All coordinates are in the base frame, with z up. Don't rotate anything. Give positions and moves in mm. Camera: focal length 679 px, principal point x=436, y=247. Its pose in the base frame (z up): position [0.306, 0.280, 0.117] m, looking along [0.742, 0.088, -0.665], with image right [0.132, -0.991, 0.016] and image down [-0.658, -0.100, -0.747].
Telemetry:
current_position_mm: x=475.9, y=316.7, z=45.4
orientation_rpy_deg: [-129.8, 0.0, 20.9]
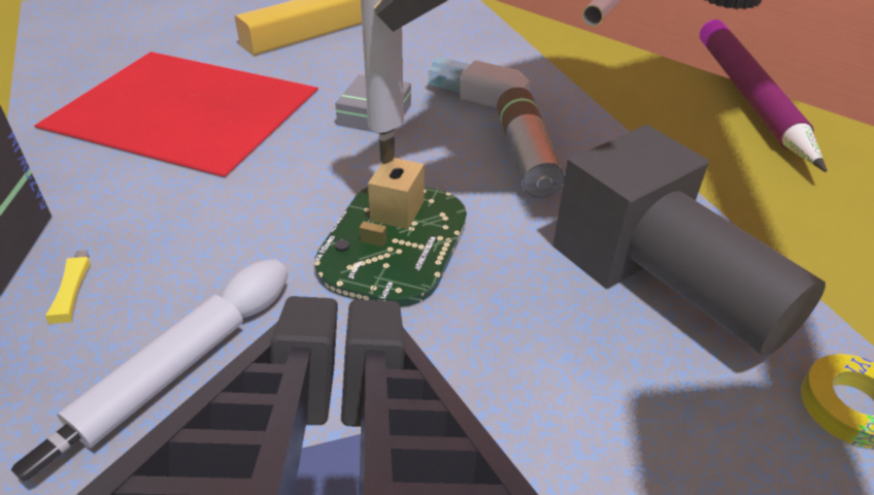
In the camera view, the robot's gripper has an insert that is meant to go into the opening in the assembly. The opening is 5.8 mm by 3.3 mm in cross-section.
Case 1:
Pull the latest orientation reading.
[-129.8, 0.0, 20.9]
